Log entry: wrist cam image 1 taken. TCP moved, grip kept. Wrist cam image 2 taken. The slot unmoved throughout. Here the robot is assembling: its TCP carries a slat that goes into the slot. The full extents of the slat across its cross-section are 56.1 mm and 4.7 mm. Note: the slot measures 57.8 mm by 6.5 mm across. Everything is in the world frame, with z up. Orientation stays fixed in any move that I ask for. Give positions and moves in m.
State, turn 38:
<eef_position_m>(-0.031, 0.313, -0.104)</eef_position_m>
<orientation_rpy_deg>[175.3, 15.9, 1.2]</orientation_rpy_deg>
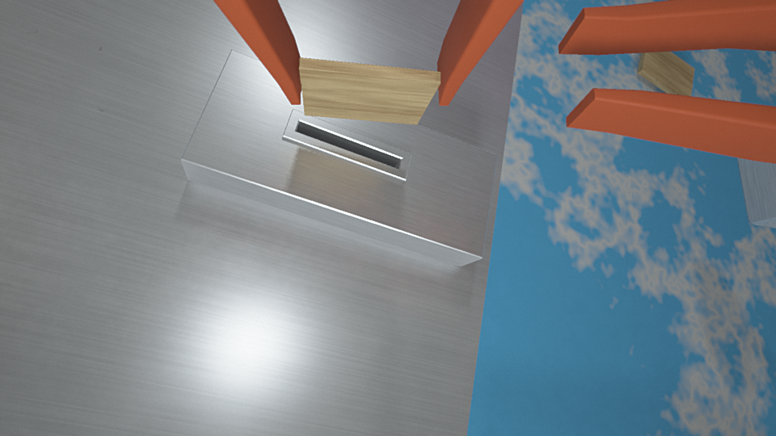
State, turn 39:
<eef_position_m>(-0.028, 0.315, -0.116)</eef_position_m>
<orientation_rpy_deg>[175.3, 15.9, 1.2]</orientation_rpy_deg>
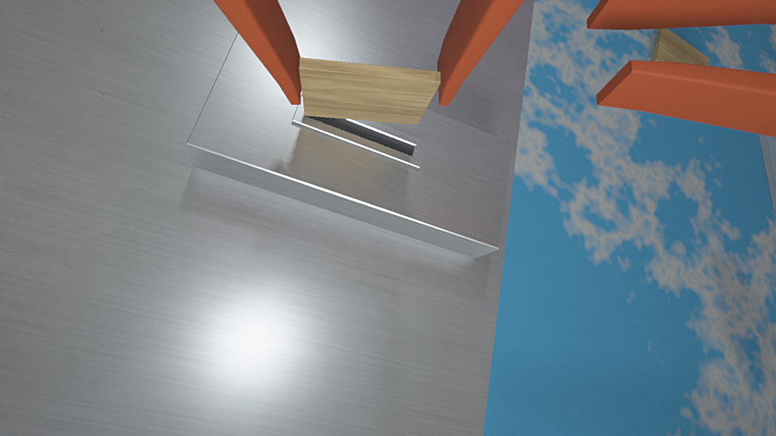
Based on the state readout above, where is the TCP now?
(-0.028, 0.315, -0.116)
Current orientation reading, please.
[175.3, 15.9, 1.2]
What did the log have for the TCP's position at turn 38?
(-0.031, 0.313, -0.104)
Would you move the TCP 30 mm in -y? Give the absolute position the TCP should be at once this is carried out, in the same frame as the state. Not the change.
(-0.028, 0.285, -0.116)
